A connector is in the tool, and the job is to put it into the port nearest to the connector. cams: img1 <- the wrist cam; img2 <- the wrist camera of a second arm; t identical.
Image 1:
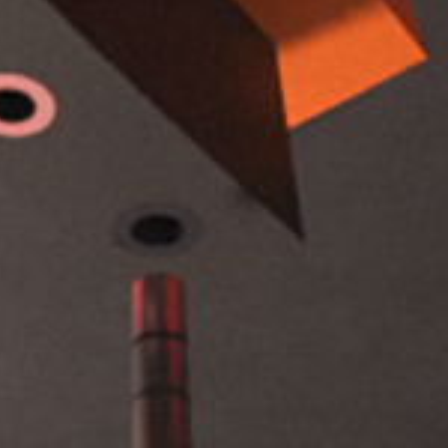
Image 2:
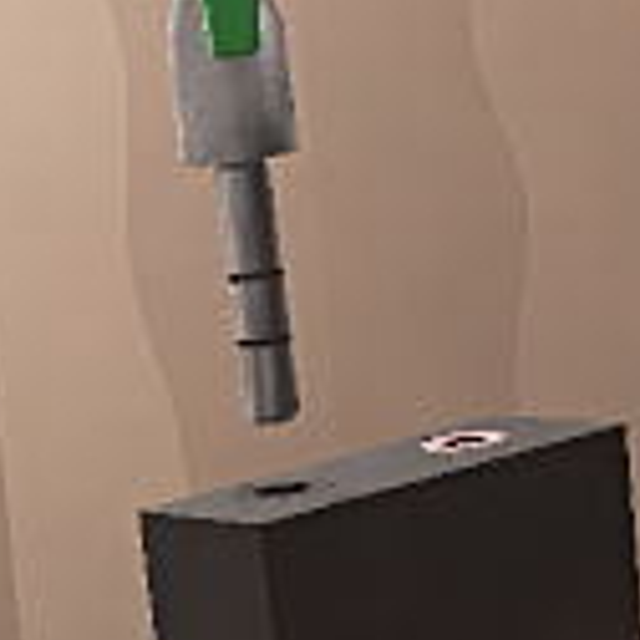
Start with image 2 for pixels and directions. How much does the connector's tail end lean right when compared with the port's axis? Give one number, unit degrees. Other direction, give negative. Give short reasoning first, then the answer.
Tip at (274, 421)
30 mm back along its center line: (240, 158)
If it were straight, that would be at (242, 157)
The difference has a component of 1.5 px left
At about 8.92 px/mm, that's 1.5 / 8.92 = 0.2 mm
Its tail end leans asin(0.2 / 30) = 0° that way
=> 0
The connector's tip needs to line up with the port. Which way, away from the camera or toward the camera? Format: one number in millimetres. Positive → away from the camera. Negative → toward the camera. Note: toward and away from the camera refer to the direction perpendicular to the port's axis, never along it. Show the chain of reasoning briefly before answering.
Image 2: tip at (274, 421), port at (282, 490)
Image 1: tip at (159, 282), port at (157, 230)
Let g be the gap along the axis, d the offset away from image 2's camera, and s the offset to the right in image 2
s ≈ 0.0 mm
In image 2 it looks 8.0 mm out along the axis: 0.98 g + 0.18 d = 8.0
In image 1 it looks 0.0 mm across the axis (right is positive): -1.0 d + 0.05 s = 0.0
Solving: g = 8.2 mm, d = 0.0 mm
=> 0.0
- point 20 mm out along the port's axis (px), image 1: (160, 364)
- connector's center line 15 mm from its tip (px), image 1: (161, 387)
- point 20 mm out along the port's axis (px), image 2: (261, 318)
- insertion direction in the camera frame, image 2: [0.14, 0.95, 0.27]
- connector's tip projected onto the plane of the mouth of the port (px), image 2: (282, 490)
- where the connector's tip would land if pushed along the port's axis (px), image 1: (157, 230)
